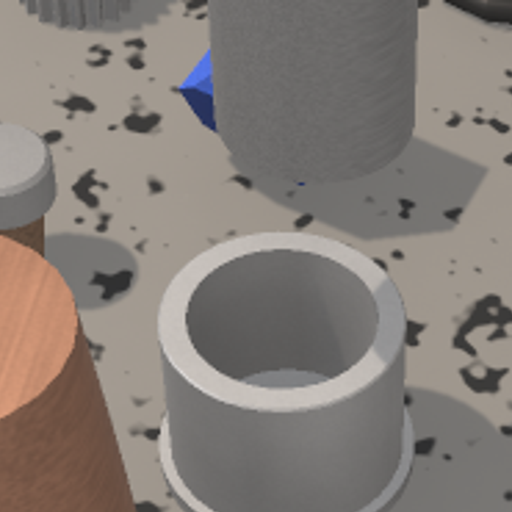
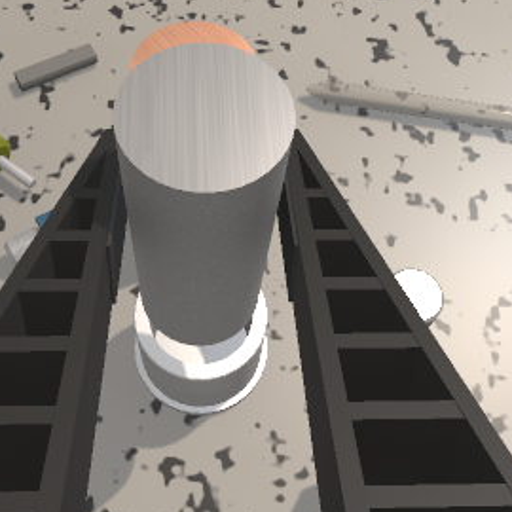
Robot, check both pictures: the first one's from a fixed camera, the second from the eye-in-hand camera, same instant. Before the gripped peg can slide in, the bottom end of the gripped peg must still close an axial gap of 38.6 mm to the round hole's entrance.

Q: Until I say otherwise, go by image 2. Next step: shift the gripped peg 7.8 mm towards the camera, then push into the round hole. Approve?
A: Not yet. That move goes the wrong way. Shift the gripped peg 7.8 mm away from the camera. Then guide it straight in.

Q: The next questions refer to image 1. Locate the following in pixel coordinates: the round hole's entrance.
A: (282,317)

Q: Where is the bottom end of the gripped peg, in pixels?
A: (315,116)

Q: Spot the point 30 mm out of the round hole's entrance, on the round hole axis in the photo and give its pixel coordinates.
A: (277,180)

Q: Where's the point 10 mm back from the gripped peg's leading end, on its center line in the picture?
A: (314,63)

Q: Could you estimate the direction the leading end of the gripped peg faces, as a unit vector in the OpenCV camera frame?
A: [-0.07, 0.59, 0.81]

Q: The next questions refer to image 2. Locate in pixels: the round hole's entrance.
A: (200,313)

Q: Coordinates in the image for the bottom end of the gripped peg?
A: (200,287)

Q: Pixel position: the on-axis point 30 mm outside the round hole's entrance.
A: (200,273)

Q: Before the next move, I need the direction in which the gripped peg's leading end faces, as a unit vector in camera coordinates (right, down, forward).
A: [-0.04, 0.51, 0.86]

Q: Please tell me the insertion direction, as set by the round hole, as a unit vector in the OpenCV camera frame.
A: [-0.03, 0.52, 0.85]

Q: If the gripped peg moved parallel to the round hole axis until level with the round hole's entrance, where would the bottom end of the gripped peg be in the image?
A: (200,337)

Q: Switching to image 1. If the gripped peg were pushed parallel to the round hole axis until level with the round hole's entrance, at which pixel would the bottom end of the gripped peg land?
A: (318,296)

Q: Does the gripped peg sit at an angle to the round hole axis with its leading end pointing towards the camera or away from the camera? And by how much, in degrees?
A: 1 degree towards
